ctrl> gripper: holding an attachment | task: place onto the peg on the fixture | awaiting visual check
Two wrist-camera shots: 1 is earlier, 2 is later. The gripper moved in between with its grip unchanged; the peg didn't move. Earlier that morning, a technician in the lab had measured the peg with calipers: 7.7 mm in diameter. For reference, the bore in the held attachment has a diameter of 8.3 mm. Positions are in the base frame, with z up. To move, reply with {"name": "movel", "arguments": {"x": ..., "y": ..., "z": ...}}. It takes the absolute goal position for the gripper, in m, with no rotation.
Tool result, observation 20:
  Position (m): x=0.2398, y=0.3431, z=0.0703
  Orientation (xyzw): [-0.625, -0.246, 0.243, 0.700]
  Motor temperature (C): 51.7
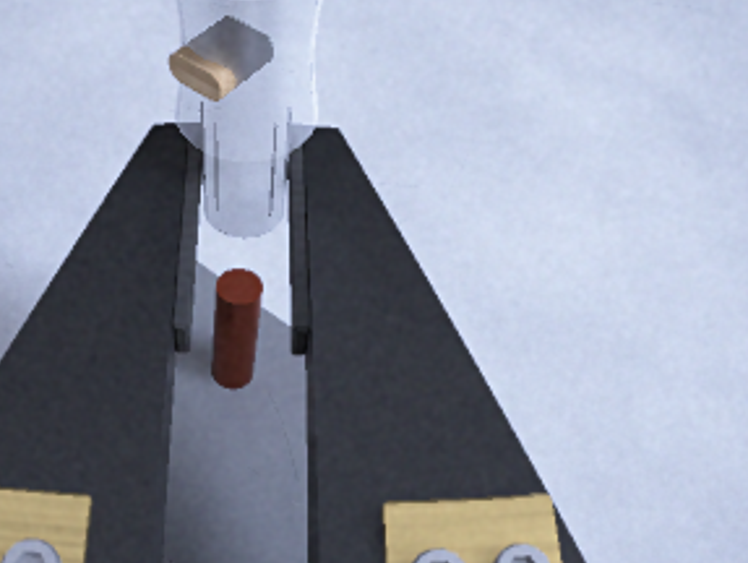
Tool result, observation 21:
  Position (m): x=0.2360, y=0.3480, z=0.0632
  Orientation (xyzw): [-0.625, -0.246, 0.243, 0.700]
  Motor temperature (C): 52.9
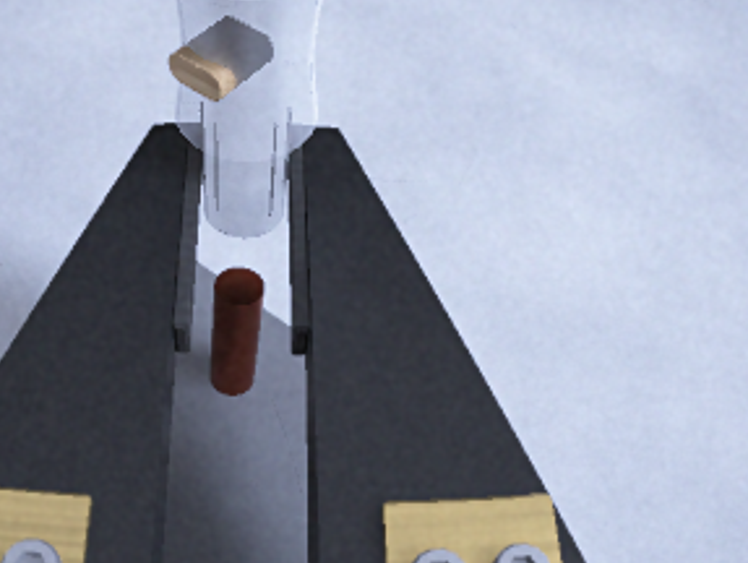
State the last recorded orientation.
[-0.625, -0.246, 0.243, 0.700]
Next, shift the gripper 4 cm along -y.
{"name": "movel", "arguments": {"x": 0.2360, "y": 0.3080, "z": 0.0632}}
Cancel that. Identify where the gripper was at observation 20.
x=0.2398, y=0.3431, z=0.0703
